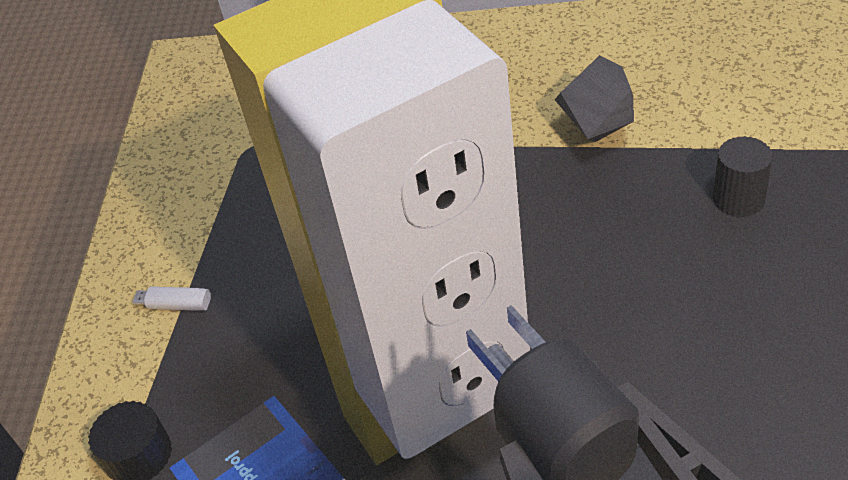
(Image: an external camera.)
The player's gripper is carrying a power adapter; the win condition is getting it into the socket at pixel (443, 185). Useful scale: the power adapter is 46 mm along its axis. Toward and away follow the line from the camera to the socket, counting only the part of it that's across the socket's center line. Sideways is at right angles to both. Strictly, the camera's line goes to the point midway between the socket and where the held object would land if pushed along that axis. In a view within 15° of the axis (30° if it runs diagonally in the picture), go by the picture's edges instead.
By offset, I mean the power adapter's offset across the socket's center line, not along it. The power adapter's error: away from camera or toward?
Away from the camera.
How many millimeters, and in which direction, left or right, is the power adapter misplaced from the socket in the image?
18.0 mm, left
